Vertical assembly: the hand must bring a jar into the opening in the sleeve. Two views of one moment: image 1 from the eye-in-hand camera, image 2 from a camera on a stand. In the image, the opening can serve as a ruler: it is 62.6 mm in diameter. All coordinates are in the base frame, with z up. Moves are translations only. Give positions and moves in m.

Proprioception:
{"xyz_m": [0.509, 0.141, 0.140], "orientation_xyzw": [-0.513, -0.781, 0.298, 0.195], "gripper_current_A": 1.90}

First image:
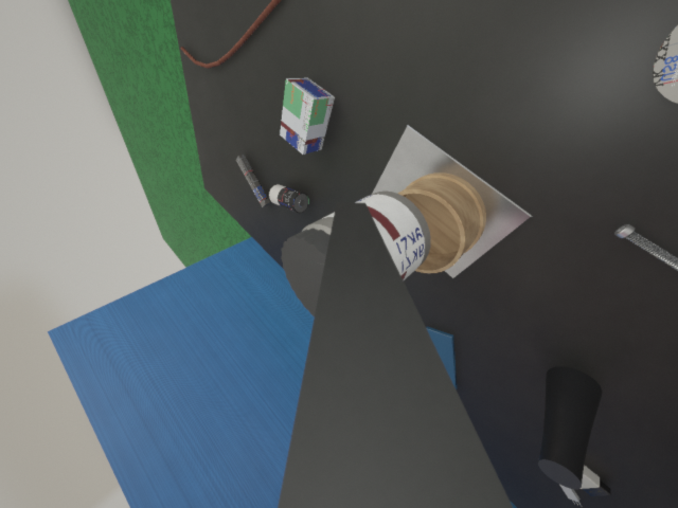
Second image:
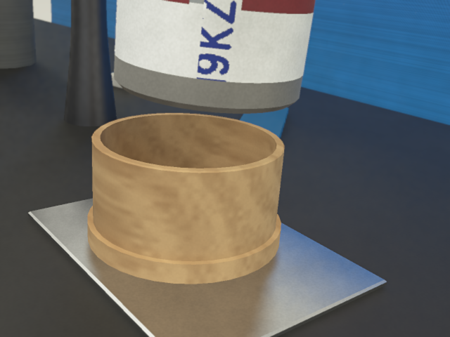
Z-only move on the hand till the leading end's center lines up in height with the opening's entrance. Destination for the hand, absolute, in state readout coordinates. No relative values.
[0.509, 0.141, 0.120]
